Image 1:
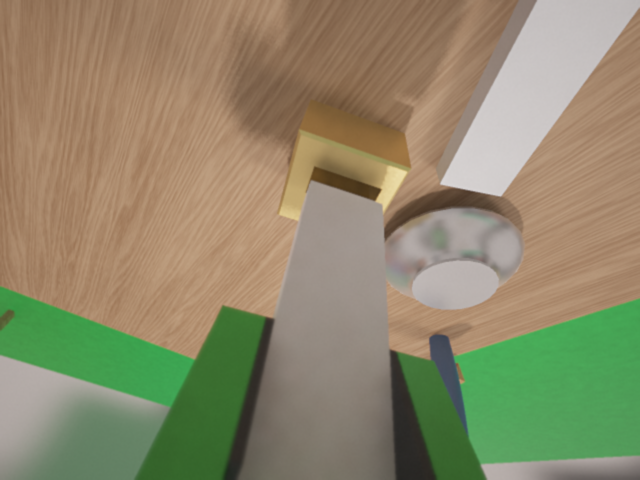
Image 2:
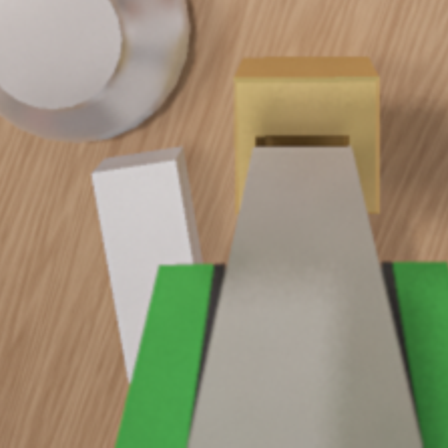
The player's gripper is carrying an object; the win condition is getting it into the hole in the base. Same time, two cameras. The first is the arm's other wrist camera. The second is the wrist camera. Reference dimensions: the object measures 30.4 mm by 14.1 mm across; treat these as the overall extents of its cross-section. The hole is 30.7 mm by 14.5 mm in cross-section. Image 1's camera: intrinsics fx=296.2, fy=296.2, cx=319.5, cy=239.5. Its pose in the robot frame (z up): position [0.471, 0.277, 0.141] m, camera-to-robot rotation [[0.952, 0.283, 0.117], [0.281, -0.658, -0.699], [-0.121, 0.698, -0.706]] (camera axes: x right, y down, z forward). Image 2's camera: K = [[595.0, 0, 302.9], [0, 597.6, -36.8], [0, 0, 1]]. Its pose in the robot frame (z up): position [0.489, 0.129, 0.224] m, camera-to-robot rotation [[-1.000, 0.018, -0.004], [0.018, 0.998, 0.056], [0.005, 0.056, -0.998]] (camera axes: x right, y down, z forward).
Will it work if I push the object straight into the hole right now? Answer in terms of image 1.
Yes. It's lined up and straight, so slide it straight in.
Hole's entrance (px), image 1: (342, 191)
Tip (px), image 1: (341, 205)
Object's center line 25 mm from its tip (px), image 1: (336, 248)
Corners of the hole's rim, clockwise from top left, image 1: (314, 166), (382, 189), (368, 213), (305, 192)
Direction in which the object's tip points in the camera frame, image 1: [0.12, -0.70, 0.71]
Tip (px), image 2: (302, 169)
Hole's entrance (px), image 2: (302, 157)
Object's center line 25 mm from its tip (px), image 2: (302, 207)
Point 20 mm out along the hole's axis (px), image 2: (302, 183)
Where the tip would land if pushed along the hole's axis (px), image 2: (302, 157)
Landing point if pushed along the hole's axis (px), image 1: (342, 191)
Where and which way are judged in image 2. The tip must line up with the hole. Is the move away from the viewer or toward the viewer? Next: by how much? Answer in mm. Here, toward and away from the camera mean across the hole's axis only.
0.0 mm
